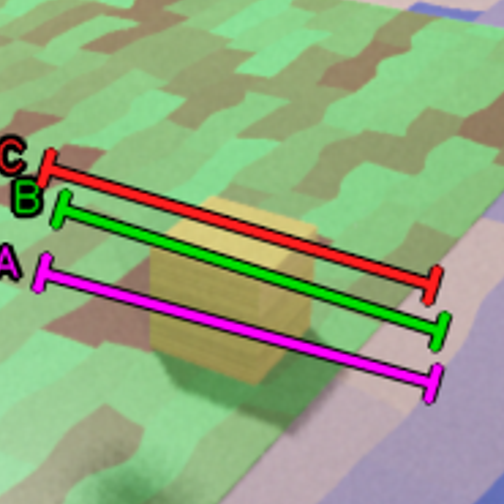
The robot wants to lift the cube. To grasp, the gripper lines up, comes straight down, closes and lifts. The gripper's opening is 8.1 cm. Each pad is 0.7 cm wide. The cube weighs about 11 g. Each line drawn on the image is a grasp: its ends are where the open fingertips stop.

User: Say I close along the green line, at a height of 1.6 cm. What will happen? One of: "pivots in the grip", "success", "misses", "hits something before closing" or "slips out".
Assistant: success
